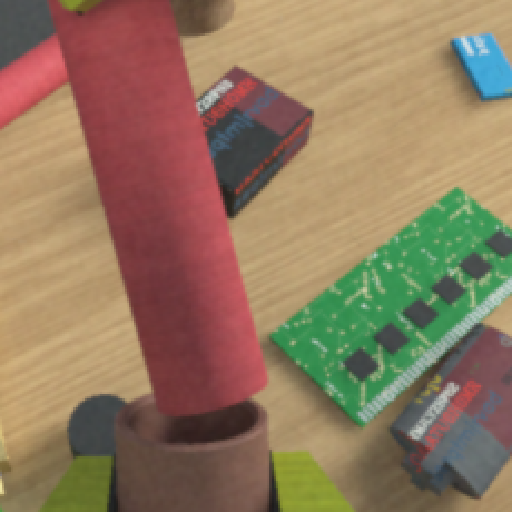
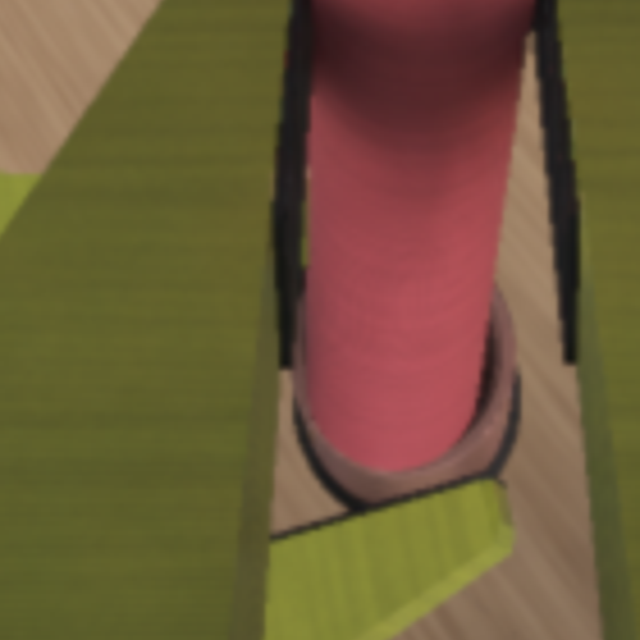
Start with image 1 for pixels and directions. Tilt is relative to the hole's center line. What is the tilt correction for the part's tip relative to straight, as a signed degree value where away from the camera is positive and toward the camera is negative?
+7°

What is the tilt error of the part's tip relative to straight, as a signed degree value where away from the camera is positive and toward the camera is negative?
-7°

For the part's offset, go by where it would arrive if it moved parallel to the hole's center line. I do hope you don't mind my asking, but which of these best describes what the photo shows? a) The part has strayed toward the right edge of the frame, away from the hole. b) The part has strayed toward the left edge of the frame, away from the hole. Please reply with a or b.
a

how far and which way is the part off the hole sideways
3.4 mm right

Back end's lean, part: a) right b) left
b

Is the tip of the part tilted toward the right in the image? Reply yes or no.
yes

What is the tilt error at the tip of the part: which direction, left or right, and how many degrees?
Right, 13°

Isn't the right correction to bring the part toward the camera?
No
